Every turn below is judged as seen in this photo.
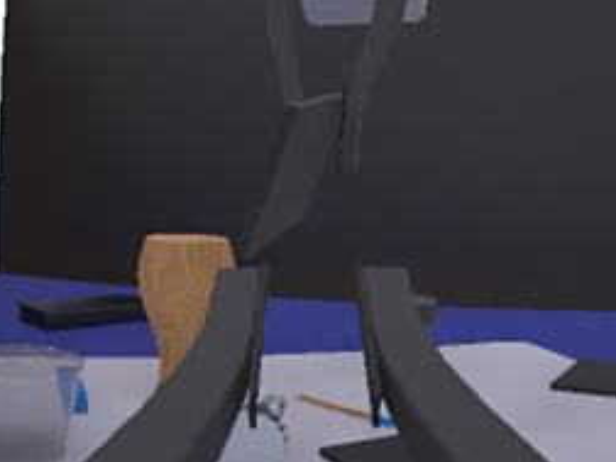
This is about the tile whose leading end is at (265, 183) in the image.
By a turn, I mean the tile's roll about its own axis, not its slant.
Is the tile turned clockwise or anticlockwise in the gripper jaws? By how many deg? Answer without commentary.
clockwise, 22°
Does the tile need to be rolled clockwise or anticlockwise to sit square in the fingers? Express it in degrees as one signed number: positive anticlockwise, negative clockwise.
+22
